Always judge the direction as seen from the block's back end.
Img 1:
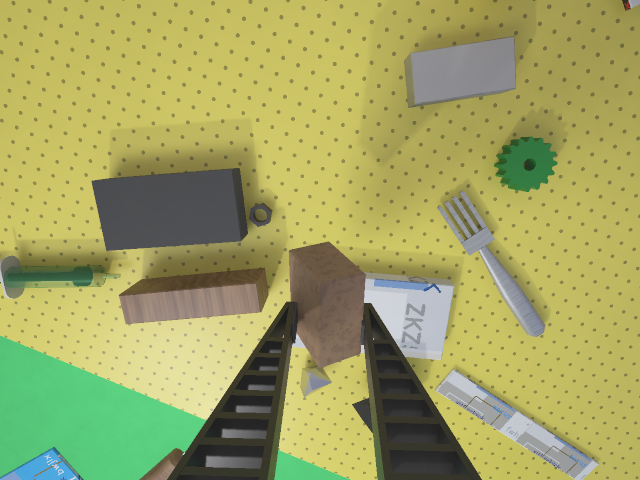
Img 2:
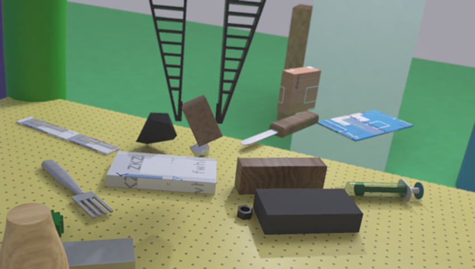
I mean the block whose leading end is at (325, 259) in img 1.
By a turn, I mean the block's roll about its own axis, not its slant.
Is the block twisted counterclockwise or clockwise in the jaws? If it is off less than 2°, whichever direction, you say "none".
Clockwise
